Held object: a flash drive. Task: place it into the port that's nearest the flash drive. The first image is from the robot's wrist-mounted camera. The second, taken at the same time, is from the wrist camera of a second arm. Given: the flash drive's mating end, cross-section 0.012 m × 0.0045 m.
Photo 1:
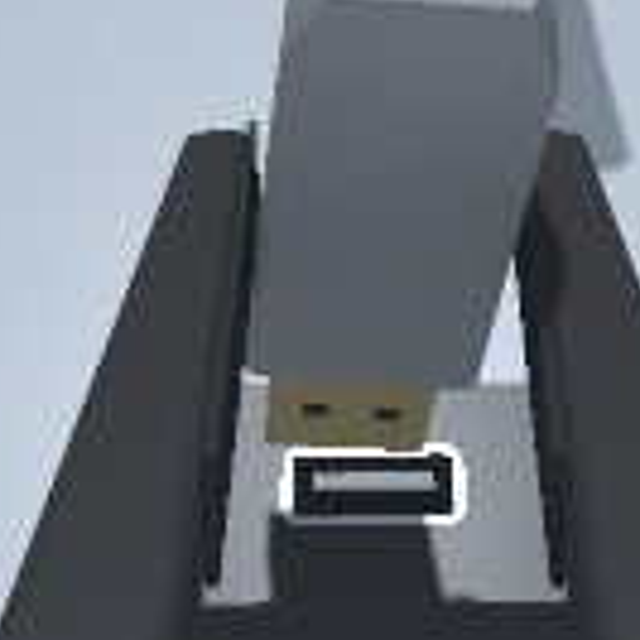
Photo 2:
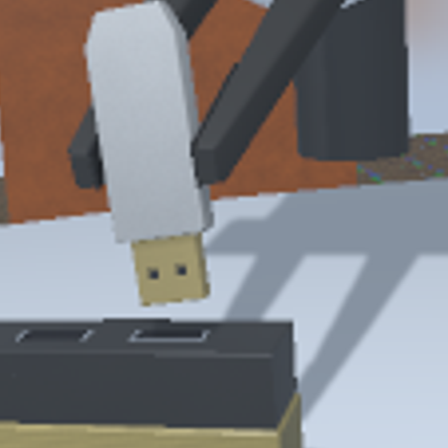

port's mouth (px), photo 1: (373, 484)
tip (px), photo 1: (344, 421)
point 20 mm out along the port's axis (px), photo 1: (372, 318)
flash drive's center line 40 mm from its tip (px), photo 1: (408, 104)
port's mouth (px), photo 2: (168, 335)
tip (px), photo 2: (176, 300)
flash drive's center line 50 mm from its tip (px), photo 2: (133, 26)
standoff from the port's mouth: 6.9 mm
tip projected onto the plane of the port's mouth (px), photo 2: (179, 336)
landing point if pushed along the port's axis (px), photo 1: (345, 476)

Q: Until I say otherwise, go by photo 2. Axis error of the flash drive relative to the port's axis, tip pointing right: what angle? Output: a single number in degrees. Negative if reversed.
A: +4

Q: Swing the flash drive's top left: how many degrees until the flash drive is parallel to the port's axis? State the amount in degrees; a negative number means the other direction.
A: -4

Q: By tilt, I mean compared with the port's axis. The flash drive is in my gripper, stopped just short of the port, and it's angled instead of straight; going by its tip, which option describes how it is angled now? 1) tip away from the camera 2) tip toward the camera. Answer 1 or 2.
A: 2

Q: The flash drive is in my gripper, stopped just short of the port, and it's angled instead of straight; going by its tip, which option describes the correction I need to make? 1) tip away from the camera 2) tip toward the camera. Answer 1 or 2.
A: 1

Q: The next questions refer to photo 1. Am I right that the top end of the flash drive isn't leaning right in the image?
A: No
